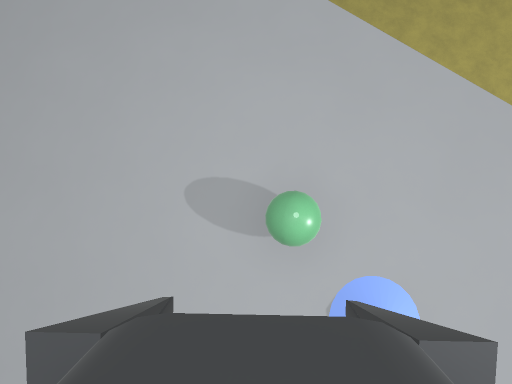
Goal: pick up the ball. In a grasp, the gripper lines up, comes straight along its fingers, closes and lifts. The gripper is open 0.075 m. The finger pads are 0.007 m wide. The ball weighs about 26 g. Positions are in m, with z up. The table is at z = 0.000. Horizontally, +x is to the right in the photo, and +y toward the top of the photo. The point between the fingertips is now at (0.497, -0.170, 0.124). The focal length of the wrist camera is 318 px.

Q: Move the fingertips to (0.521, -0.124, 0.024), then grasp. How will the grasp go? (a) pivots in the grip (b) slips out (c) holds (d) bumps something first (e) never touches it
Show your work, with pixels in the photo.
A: Open fingertips: (242, 221) and (339, 223)
Their height above the table: 0.024 m
Way in: clear.
The fingers overlap it by 0.019 m from their tips.
Width at the pads: 0.042 m
Once gripped, the pads press on it about 10° from head-on.
Weight: about 26 g
Center of mass: (293, 218)
The pads can hold that.
Answer: c
